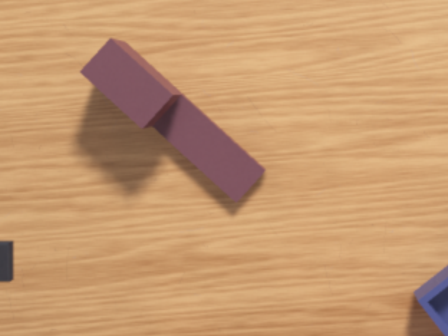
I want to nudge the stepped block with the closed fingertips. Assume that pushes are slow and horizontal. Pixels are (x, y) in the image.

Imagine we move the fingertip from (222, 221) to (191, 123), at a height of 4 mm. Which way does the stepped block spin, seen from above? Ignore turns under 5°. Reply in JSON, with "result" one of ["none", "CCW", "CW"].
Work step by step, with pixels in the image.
In the image, it goes mostly up.
The center of mass is at (151, 99). Projected to the push's height, it's at (155, 98).
The push's line passes right of the center of mass.
Pushing up, right of the center of mass, turns it counterclockwise.
Answer: {"result": "CCW"}
